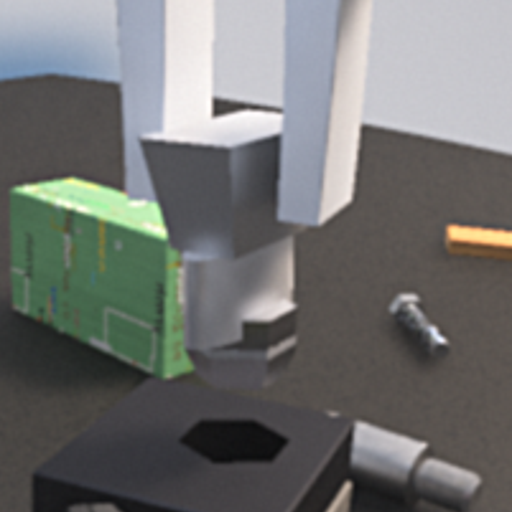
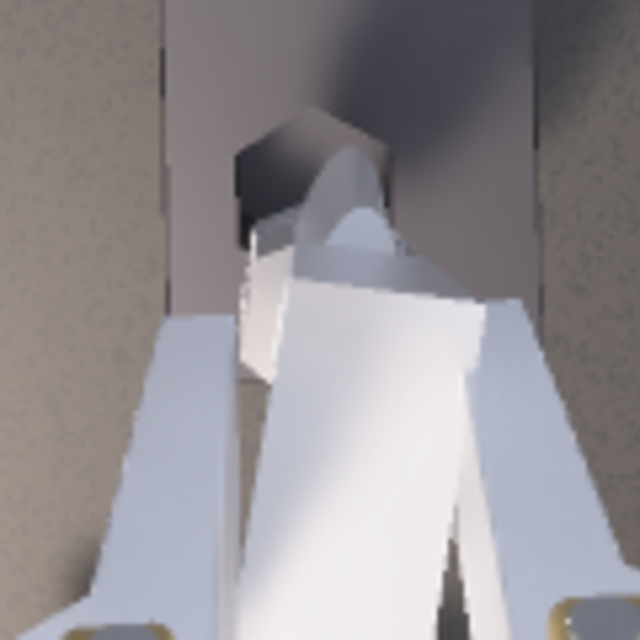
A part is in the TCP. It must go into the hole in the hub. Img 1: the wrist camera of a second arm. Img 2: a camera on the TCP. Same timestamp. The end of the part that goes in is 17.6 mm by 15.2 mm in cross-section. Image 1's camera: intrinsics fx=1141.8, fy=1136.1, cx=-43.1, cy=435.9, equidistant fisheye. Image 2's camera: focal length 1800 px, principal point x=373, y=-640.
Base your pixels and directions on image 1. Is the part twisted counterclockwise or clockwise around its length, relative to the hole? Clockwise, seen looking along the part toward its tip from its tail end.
Clockwise
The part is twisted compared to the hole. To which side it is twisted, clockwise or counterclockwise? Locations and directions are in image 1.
Clockwise
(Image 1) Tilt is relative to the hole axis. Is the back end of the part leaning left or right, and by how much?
Left, 2°
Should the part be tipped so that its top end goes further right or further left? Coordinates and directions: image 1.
right
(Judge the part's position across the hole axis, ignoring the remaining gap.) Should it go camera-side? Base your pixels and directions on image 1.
Yes.
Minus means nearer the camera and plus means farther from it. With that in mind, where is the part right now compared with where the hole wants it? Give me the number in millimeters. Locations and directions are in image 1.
+2 mm
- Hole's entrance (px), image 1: x=234, y=440
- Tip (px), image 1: x=239, y=375
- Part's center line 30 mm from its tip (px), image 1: x=240, y=190
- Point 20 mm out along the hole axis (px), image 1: x=242, y=323
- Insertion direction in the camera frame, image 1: [0.04, 0.90, 0.43]
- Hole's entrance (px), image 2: x=314, y=196
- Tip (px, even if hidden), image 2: x=322, y=262
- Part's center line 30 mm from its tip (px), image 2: x=345, y=427
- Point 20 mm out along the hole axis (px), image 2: x=316, y=287
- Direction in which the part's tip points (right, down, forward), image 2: [-0.09, 0.05, 0.99]
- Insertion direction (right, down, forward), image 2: [-0.05, 0.05, 1.00]
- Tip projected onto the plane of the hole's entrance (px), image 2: x=321, y=216
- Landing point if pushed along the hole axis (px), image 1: x=235, y=434
